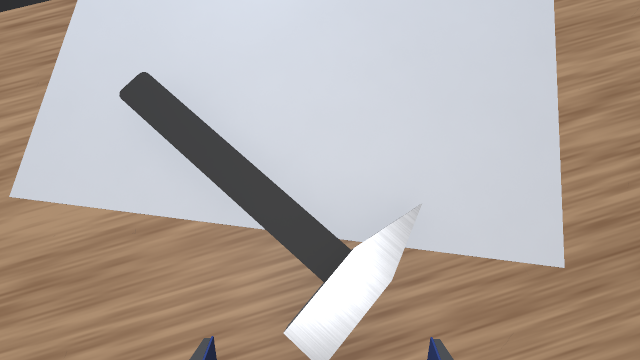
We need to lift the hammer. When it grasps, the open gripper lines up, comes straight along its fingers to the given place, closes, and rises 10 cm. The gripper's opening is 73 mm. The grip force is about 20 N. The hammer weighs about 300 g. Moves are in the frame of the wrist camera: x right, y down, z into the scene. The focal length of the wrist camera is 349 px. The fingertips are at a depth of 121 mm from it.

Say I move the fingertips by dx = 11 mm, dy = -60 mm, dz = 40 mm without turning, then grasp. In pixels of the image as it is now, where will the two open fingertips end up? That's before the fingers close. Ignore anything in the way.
[265, 180] and [424, 180]

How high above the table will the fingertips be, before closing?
33 mm

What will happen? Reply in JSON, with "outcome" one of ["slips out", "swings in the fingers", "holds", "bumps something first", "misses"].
{"outcome": "misses"}
